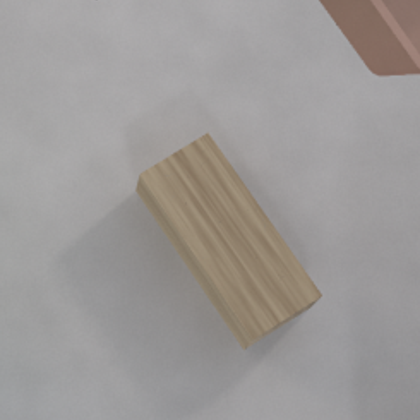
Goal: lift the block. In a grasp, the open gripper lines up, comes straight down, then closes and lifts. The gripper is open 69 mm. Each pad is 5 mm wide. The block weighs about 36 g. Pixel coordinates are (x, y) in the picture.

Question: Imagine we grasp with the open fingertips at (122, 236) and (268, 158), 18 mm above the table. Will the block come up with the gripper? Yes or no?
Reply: Yes
